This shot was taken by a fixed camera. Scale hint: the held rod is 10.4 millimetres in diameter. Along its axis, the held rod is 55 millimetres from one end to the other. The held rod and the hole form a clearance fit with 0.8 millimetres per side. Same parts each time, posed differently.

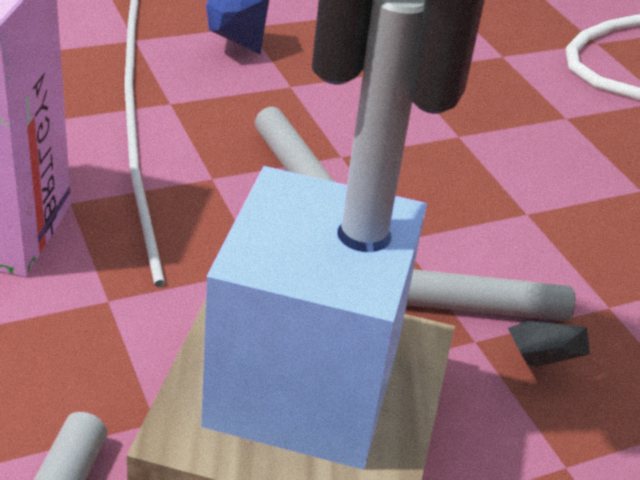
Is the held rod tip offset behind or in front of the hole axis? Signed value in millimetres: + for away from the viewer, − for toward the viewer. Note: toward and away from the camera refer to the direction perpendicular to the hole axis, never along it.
0
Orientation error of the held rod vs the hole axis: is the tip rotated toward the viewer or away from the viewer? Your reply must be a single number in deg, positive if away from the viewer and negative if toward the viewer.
0
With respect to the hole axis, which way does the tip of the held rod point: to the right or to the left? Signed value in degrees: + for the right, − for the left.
0
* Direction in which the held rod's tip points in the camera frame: [-0.10, 0.77, 0.64]

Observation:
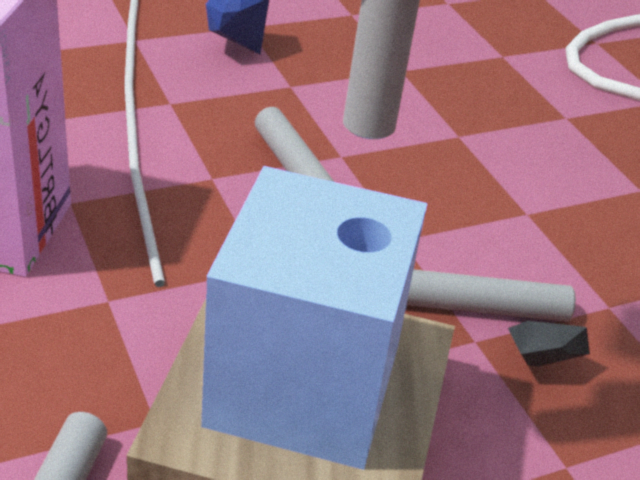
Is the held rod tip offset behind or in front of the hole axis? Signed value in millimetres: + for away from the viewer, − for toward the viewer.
-4
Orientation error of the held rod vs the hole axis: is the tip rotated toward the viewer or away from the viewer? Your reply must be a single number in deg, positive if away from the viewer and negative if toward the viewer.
-4
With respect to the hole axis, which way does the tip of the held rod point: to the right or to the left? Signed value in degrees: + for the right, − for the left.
-1
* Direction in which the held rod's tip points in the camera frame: [-0.12, 0.80, 0.58]

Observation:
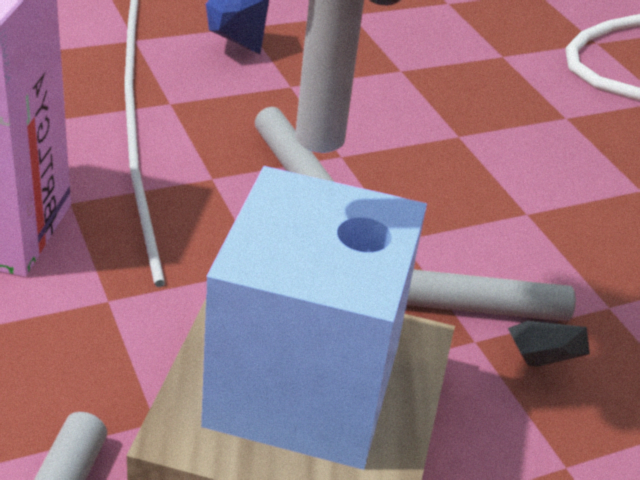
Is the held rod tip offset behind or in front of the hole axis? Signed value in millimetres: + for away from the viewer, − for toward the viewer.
+4
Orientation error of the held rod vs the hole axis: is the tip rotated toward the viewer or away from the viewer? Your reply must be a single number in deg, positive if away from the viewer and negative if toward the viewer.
0
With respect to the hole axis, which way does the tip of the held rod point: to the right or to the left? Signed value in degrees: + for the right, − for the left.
0
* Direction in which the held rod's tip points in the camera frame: [-0.10, 0.77, 0.64]

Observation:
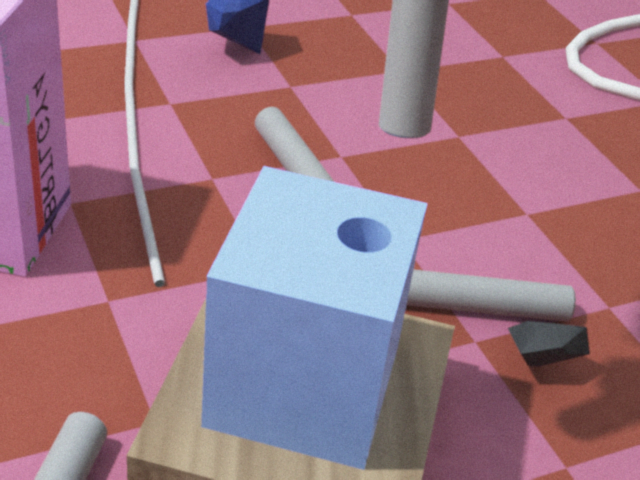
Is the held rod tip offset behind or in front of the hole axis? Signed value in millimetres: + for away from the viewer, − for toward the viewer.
-2
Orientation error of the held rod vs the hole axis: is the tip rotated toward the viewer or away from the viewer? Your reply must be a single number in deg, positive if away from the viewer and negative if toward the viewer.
-13
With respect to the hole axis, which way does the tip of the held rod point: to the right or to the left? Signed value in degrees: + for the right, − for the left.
+3
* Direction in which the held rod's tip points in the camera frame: [-0.08, 0.89, 0.44]

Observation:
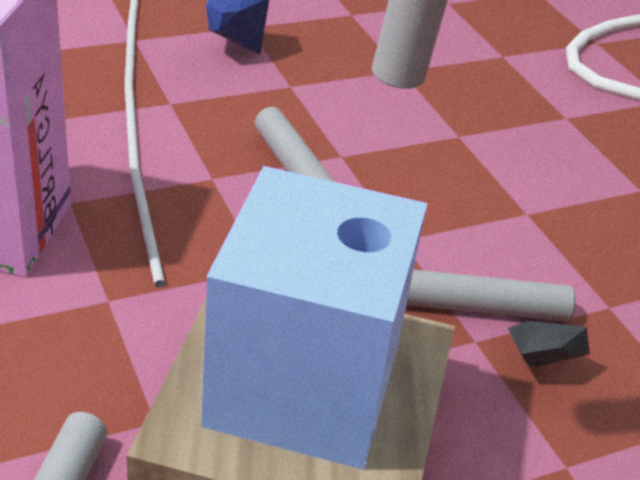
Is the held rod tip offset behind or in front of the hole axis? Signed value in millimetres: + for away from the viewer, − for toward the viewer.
-1
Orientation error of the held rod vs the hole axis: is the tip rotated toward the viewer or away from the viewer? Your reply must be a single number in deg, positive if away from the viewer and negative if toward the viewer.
-3
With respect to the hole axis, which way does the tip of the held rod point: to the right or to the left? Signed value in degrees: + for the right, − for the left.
-5
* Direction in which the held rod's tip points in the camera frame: [-0.19, 0.78, 0.60]
